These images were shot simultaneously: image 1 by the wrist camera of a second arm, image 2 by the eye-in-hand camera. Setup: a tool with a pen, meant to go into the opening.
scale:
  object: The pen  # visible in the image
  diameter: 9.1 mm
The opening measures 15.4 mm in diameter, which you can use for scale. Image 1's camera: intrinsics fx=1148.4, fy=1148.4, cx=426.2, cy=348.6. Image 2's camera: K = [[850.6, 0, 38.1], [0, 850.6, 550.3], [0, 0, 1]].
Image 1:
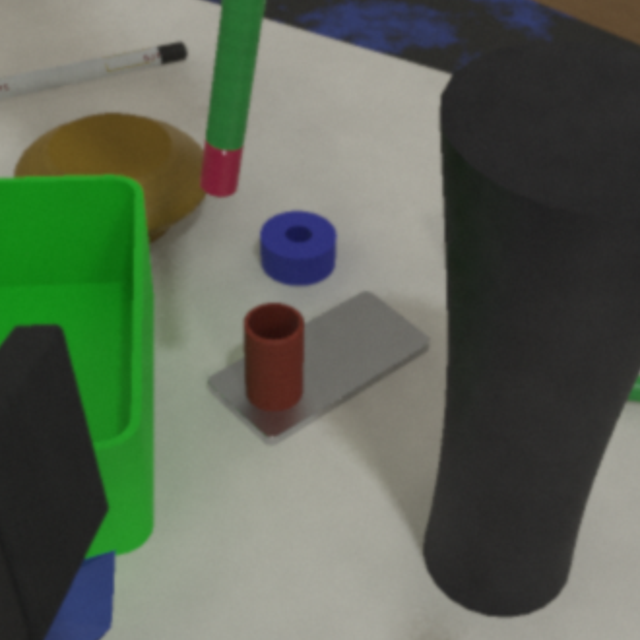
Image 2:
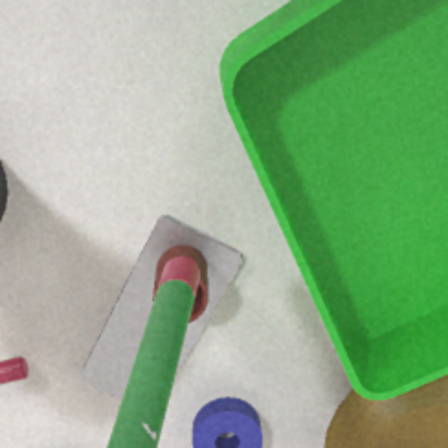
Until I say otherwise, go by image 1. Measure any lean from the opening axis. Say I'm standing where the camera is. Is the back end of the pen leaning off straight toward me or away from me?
Away
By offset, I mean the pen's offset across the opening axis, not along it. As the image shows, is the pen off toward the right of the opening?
No
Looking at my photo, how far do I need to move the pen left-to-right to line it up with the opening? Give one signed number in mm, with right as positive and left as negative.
+13.9 mm
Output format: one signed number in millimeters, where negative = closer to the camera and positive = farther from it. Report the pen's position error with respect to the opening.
-27.6
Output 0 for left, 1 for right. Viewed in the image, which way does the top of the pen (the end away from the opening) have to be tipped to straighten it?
0
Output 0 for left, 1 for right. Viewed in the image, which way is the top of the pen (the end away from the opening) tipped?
1
